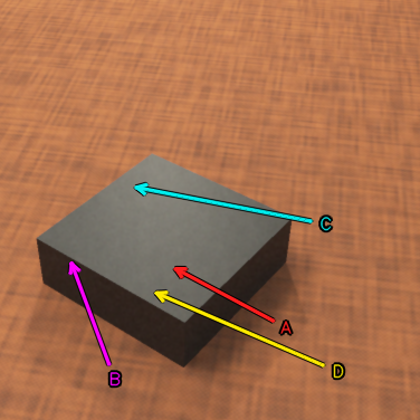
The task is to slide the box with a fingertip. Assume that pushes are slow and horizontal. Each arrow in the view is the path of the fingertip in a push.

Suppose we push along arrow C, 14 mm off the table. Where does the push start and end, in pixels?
From (310, 221) to (136, 187)

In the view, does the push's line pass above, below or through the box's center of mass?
Above it

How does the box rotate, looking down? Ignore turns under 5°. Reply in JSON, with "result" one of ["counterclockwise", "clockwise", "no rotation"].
{"result": "counterclockwise"}
